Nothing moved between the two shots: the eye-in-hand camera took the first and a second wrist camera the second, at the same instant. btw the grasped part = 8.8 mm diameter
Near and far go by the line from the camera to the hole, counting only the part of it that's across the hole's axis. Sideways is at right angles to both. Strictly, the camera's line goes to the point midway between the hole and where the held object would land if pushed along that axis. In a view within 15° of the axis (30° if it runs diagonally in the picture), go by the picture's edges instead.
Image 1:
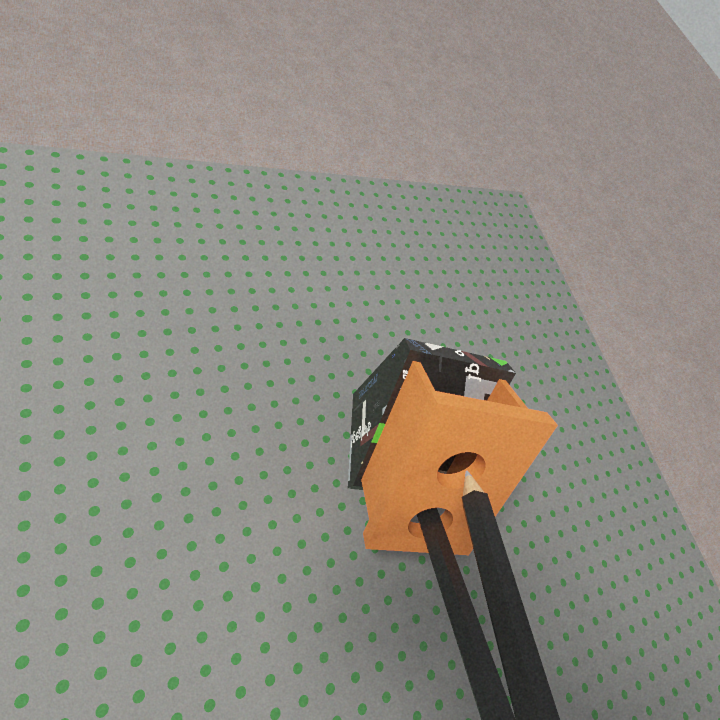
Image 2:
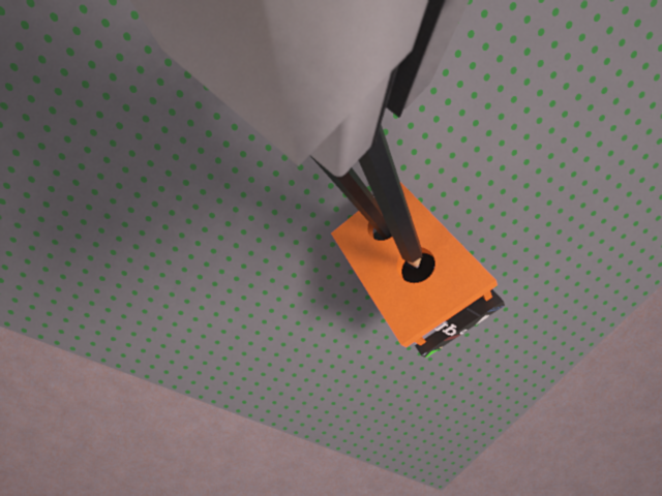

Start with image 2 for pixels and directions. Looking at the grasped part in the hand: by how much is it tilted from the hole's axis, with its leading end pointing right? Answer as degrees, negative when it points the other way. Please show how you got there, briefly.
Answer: Leading end at (417, 266)
50 mm back along its center line: (387, 190)
If it were straight, that would be at (370, 210)
The difference has a component of 18.7 px right
At about 3.32 px/mm, that's 18.7 / 3.32 = 5.6 mm
Its rear end leans asin(5.6 / 50) = 6° that way, so its leading end points left
So: -6
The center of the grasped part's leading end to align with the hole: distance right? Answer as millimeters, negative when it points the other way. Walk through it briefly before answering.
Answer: Leading end at (417, 266), hole at (415, 264)
Gap along the axis ≈ 2.6 mm
Pushed straight in, it lands at (418, 268)
Its miss has a component of 2.7 px right
Scale that way ≈ 2.38 px/mm
Offset = 2.7 / 2.38 = 1.1 mm
So: -1.1
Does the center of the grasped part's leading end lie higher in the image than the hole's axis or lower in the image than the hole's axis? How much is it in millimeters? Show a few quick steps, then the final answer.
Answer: Leading end at (417, 266), hole at (415, 264)
Gap along the axis ≈ 2.6 mm
Pushed straight in, it lands at (418, 268)
Its miss has a component of 4.4 px down in the image
Scale that way ≈ 2.18 px/mm
Offset = 4.4 / 2.18 = 2.0 mm
So: 2.0 mm lower
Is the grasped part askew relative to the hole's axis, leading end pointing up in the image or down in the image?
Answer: Down
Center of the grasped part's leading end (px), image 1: (466, 471)
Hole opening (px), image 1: (461, 470)
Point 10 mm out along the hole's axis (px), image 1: (472, 494)
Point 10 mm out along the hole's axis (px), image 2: (408, 256)
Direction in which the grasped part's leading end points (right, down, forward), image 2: [0.40, 0.50, 0.77]
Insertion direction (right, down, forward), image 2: [0.50, 0.38, 0.78]
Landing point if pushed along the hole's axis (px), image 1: (464, 465)
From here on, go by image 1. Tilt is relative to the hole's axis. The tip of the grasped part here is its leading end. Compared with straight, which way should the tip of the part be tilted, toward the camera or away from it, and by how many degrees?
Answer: Toward the camera, 4°
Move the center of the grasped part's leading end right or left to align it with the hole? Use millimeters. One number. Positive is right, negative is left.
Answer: -1.5
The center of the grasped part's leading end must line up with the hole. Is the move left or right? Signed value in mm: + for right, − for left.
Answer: -1.5
